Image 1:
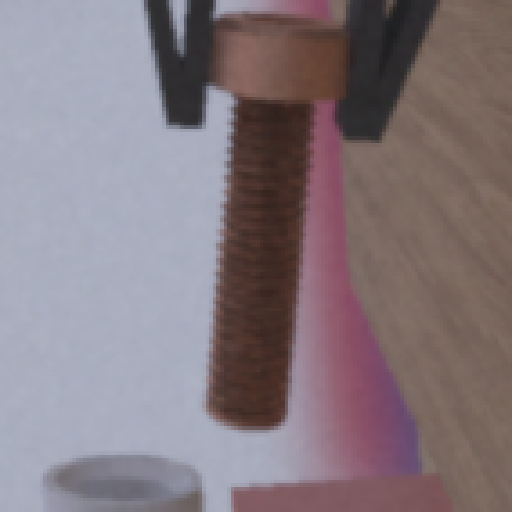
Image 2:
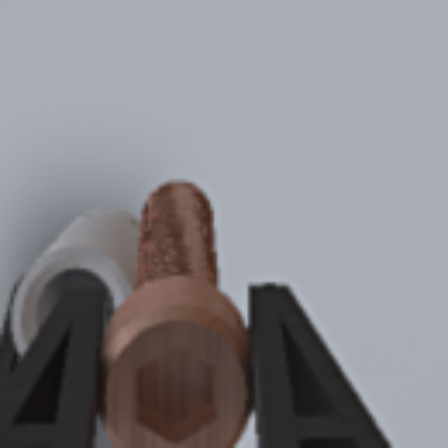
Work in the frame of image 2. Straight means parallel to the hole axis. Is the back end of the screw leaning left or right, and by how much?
Right, 4°

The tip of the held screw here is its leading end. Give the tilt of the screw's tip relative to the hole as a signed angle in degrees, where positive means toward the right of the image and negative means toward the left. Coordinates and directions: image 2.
-4°

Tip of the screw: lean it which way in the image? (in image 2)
Right

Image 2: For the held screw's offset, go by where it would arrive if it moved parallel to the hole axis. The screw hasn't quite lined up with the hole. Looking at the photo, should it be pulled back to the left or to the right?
It should be pulled back to the left.

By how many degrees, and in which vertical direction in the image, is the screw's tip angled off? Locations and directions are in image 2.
11° up

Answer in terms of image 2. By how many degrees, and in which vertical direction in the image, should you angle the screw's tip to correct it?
11° down

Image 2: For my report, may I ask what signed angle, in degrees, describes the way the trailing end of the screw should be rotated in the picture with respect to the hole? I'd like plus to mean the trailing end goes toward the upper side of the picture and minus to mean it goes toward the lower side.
+11°

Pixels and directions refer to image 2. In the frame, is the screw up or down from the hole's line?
It's up from the line in the frame.
